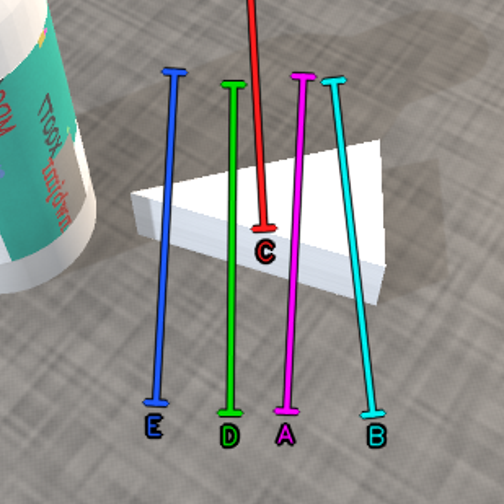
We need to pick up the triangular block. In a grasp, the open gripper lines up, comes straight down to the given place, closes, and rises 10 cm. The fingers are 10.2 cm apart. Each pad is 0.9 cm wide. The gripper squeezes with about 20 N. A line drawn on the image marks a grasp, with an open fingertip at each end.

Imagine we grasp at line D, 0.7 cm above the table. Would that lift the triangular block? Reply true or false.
true
